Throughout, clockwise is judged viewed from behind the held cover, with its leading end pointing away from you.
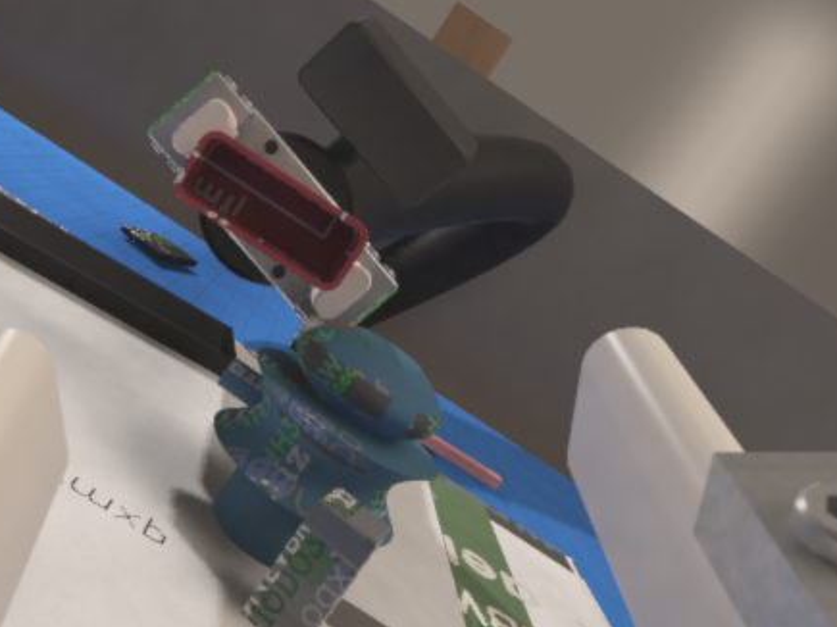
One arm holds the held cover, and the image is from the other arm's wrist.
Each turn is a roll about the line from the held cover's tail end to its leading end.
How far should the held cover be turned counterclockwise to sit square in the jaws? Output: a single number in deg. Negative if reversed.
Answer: 16
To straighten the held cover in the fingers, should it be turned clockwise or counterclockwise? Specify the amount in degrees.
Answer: 16° counterclockwise
